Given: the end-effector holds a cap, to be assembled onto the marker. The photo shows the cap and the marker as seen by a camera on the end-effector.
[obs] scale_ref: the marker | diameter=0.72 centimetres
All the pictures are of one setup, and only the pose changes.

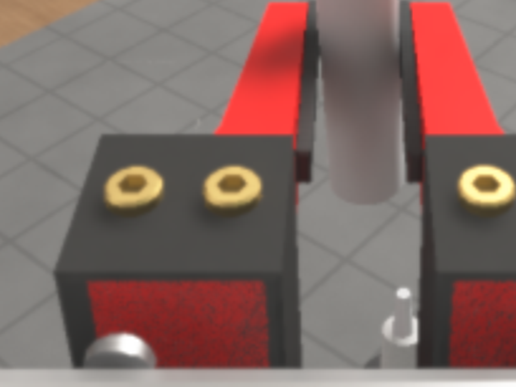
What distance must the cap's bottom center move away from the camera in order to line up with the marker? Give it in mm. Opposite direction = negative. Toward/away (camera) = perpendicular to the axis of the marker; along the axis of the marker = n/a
5.8
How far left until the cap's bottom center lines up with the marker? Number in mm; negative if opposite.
-5.8
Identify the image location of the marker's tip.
(403, 293)
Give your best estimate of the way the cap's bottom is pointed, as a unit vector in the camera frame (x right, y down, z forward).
[0.05, 0.89, 0.45]

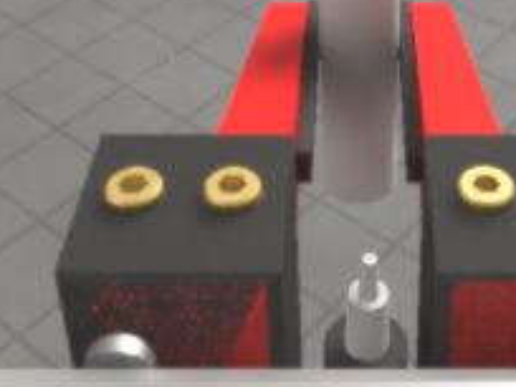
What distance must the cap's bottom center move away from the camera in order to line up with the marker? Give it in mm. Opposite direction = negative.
5.1
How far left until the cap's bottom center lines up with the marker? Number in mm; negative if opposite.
-2.1
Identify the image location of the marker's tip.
(369, 258)
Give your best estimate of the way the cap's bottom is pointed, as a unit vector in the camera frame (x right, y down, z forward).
[0.00, 0.88, 0.48]

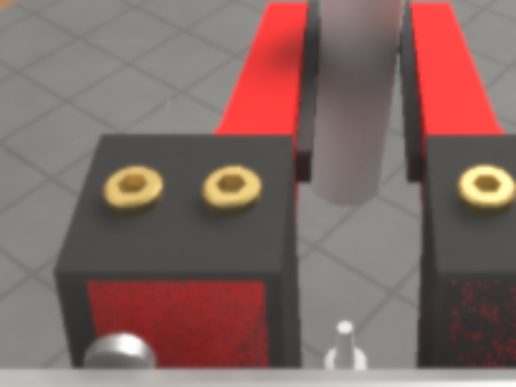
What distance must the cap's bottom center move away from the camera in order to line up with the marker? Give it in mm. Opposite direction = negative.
-1.8
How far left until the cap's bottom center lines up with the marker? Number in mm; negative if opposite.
0.1
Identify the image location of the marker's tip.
(345, 327)
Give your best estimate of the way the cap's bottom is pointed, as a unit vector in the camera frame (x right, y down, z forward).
[-0.09, 0.90, 0.44]

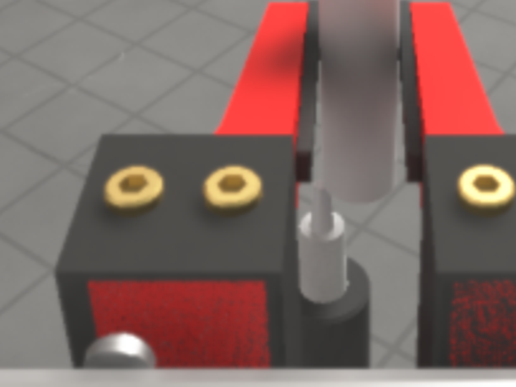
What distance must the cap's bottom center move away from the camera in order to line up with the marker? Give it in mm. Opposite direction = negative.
-0.6
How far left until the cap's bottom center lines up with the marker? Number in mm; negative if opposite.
5.4
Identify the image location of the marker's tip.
(321, 183)
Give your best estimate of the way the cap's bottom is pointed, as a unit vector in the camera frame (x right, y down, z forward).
[0.00, 0.88, 0.48]

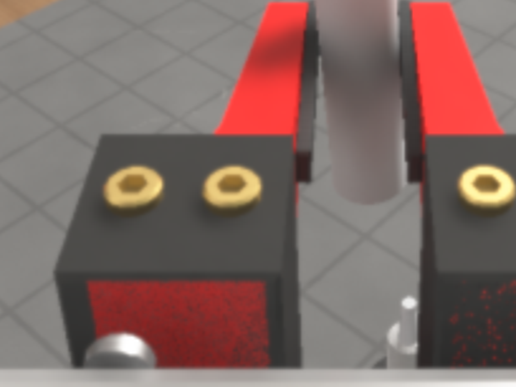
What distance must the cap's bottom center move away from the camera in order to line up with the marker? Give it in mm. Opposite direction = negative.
4.8
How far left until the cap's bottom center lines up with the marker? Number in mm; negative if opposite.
-6.4
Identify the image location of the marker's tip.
(409, 302)
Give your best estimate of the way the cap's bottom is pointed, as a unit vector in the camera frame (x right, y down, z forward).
[0.06, 0.89, 0.46]

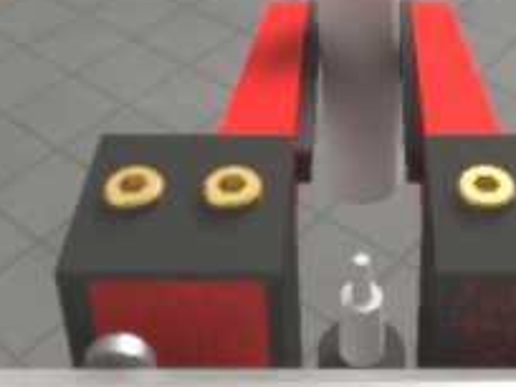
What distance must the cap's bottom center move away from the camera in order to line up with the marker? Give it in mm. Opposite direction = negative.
2.0
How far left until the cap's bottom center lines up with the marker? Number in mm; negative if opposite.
0.3
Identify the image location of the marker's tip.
(361, 259)
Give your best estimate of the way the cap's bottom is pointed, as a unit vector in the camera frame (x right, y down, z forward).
[0.03, 0.88, 0.47]

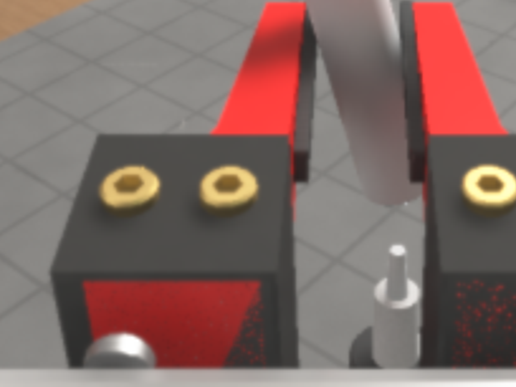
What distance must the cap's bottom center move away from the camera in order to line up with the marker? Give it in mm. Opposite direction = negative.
-0.3
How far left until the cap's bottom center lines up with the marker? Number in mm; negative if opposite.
0.0
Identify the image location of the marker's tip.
(397, 249)
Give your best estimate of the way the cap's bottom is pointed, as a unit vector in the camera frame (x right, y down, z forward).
[0.24, 0.90, 0.37]

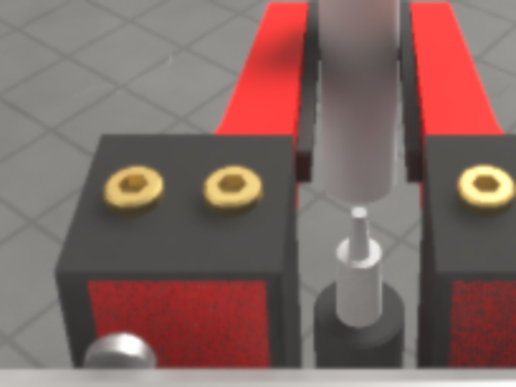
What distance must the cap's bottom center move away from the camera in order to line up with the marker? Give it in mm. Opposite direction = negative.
0.0
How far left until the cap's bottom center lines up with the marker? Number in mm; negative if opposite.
0.0
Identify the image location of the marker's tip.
(359, 212)
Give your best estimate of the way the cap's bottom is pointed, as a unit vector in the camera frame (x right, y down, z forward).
[0.00, 0.88, 0.48]
